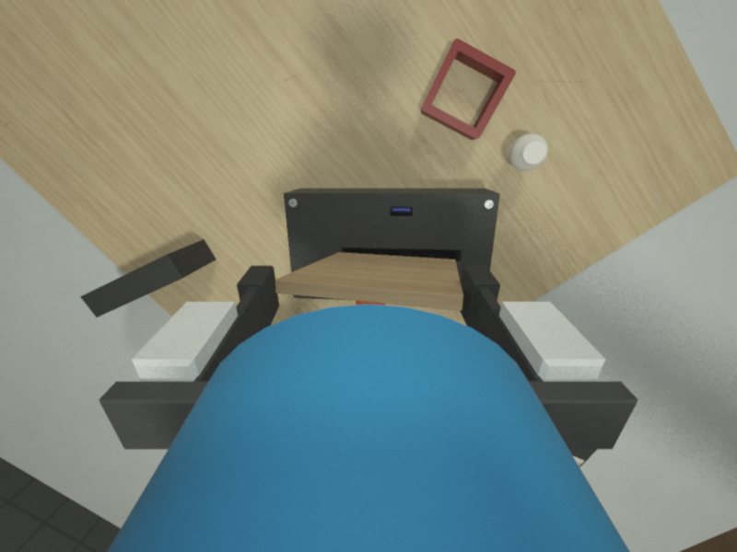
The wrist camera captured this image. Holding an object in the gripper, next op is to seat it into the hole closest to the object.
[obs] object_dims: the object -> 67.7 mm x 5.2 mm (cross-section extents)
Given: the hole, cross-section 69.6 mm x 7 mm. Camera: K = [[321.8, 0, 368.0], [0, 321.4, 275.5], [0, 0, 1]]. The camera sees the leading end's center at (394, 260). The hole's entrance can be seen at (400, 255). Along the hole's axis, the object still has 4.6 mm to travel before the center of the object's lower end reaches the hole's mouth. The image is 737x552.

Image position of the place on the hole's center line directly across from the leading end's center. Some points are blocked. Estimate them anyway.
(400, 257)

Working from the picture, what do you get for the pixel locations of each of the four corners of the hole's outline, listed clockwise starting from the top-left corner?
(341, 248), (460, 250), (459, 262), (342, 259)

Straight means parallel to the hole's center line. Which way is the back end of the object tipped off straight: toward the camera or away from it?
The back end is tipped toward the camera.

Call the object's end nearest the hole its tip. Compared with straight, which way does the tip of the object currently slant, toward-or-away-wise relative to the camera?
Away from the camera

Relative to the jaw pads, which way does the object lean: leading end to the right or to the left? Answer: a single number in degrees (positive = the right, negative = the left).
13

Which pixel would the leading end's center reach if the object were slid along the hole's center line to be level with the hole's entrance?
(394, 257)

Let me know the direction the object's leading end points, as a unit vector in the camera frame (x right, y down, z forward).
[0.22, -0.20, 0.95]

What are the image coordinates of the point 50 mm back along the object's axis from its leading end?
(377, 278)

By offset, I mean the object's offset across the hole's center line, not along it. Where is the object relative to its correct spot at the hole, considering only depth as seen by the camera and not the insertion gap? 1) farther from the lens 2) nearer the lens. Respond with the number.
1

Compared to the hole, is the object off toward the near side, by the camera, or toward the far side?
Toward the far side, 1.8 mm.

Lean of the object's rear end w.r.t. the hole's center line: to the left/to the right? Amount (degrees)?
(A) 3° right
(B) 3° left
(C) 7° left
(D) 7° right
C
